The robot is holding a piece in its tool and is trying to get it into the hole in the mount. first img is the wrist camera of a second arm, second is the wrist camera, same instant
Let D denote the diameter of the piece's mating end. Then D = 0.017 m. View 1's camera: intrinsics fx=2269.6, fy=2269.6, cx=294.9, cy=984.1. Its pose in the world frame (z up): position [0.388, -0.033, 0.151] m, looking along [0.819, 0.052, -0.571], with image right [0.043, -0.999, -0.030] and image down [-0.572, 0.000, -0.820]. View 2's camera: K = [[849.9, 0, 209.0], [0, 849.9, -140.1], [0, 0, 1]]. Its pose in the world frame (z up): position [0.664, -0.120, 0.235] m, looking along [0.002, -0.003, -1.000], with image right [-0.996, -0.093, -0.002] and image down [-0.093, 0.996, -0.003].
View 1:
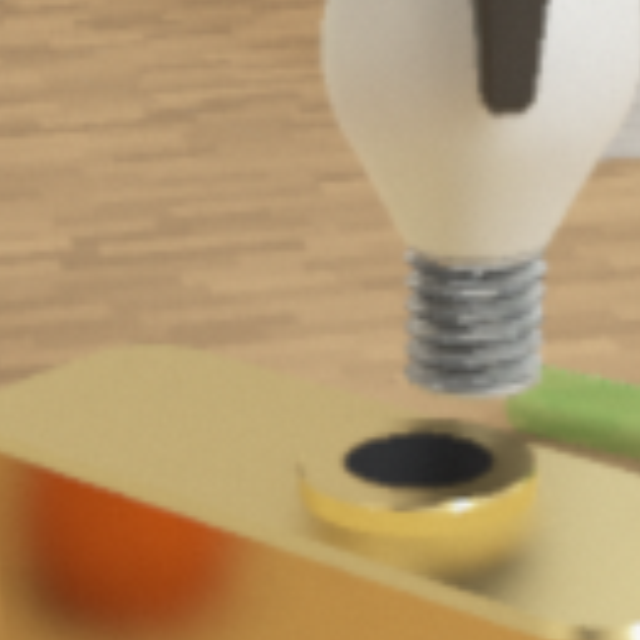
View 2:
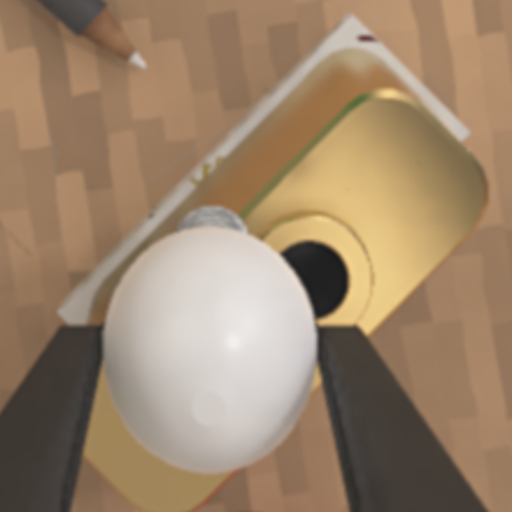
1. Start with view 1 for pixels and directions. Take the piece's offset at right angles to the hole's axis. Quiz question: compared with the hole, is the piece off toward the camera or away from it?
Away from it
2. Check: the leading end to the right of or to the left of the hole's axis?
Right
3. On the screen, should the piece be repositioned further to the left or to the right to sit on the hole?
It should be repositioned further to the left.
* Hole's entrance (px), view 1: (418, 460)
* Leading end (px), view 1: (472, 378)
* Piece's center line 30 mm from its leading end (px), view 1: (479, 121)
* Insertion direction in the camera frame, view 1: [0.03, 0.82, 0.57]
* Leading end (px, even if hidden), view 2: (211, 243)
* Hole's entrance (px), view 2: (309, 280)
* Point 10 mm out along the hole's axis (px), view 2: (315, 304)
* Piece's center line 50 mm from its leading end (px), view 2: (209, 384)
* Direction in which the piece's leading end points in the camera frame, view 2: [0.01, 0.02, 1.00]
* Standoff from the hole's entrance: 1.6 mm
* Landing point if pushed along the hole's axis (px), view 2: (211, 240)
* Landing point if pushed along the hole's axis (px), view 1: (472, 391)
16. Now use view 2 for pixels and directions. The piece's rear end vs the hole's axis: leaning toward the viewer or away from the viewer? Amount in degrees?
Toward, 1°
